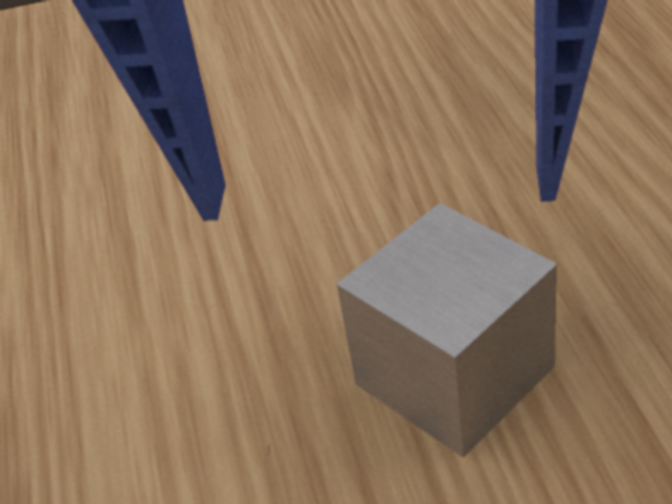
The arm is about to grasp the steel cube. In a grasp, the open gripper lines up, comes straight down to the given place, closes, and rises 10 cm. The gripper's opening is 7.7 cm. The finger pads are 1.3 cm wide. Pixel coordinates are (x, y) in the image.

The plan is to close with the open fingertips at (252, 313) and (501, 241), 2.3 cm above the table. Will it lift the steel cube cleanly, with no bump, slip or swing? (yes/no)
no
